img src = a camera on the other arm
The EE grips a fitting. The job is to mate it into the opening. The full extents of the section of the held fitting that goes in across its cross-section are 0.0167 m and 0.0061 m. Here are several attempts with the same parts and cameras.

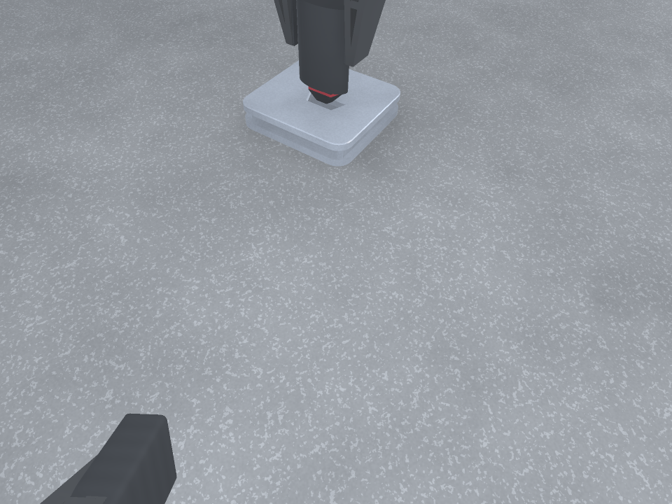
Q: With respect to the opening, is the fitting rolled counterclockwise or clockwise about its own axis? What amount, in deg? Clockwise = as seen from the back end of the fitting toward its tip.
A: 0 degrees
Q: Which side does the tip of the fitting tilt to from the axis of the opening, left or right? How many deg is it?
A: 0 degrees
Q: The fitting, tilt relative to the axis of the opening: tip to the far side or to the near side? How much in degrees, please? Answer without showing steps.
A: 0 degrees

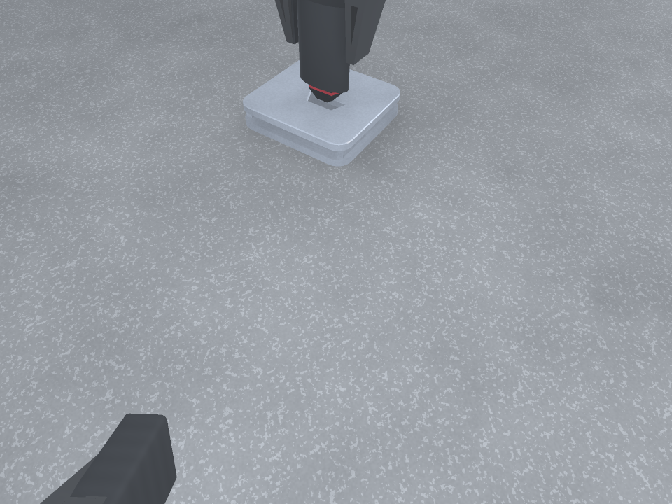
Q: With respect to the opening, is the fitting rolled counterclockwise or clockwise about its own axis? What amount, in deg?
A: 0 degrees
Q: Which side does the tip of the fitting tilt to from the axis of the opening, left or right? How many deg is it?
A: 0 degrees
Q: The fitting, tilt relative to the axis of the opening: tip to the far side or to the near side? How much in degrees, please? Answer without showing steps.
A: 0 degrees

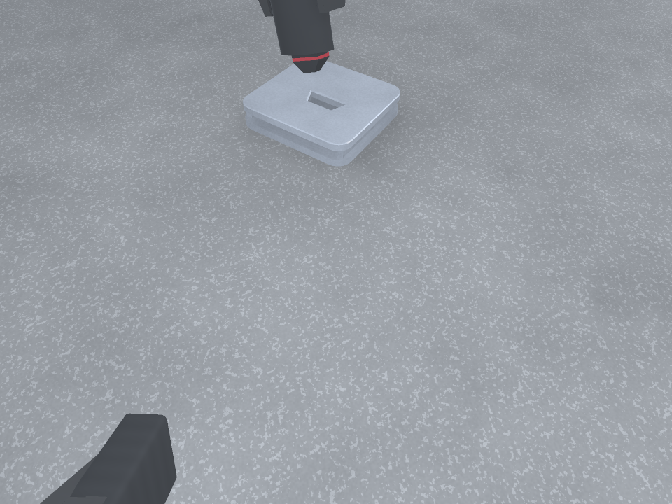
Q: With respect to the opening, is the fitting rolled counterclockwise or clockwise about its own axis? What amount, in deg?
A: Counterclockwise, 12 degrees
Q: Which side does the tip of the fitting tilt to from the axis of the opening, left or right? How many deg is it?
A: Right, 9 degrees
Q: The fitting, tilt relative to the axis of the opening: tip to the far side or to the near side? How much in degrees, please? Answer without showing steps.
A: Near side, 16 degrees
